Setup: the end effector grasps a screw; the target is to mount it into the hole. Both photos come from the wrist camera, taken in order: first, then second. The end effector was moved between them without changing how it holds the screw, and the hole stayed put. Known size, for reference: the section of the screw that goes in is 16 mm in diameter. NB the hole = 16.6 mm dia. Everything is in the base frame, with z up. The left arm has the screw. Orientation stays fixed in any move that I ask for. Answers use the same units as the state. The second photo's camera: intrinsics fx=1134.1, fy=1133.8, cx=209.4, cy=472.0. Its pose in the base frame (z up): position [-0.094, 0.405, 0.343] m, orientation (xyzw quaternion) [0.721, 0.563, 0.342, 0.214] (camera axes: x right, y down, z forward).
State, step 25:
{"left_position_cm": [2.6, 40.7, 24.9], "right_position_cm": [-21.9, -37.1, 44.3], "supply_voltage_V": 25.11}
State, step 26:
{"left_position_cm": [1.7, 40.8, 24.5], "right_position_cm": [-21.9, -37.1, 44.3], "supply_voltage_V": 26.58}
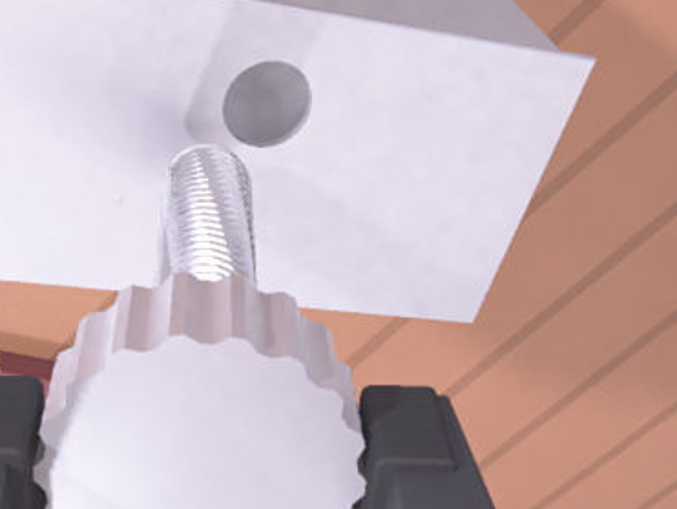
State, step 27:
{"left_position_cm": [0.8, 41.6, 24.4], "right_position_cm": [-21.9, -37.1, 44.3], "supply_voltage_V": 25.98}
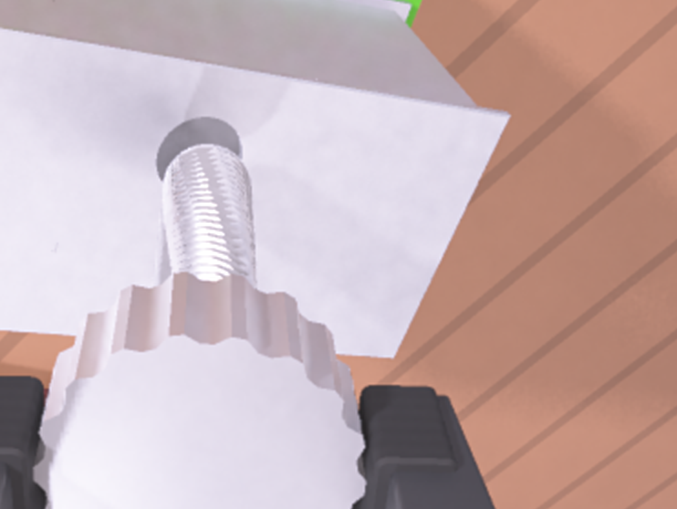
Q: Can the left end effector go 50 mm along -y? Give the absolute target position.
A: [0.8, 36.6, 24.4]
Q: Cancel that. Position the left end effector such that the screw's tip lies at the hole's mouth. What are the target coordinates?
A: [0.8, 41.7, 23.5]
